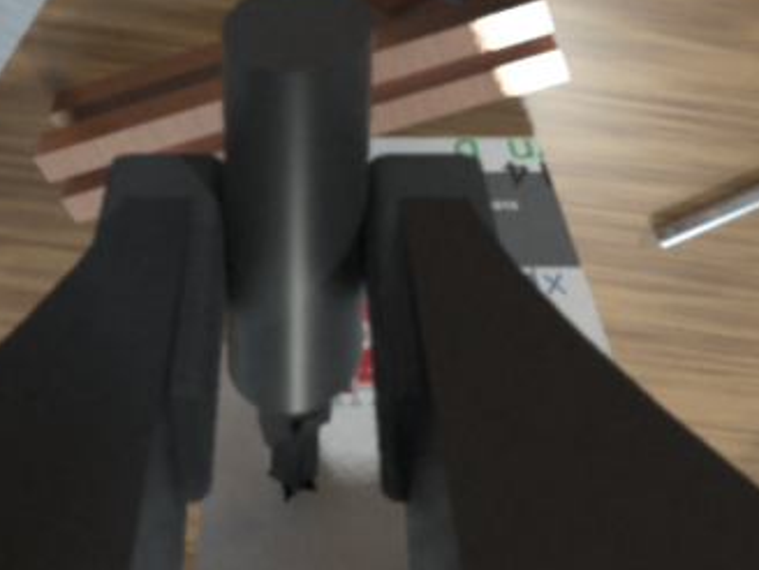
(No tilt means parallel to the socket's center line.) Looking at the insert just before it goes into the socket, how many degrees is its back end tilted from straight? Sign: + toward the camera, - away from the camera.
+5°

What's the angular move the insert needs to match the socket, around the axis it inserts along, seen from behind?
20 degrees clockwise
